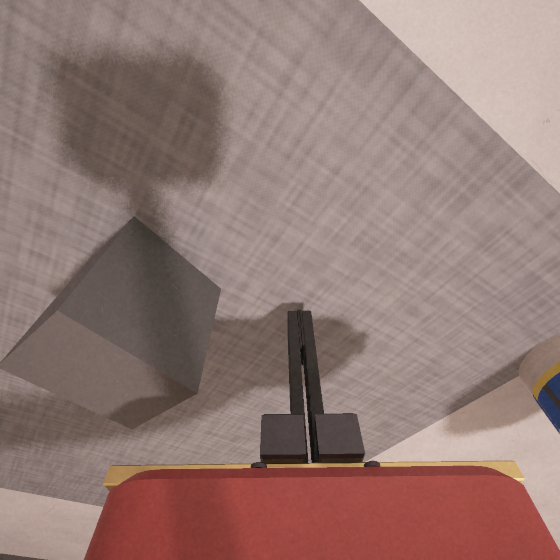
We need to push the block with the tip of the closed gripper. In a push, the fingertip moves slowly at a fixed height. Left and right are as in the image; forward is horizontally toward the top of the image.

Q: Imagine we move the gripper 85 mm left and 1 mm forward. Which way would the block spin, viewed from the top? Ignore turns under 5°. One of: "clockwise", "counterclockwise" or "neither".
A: clockwise
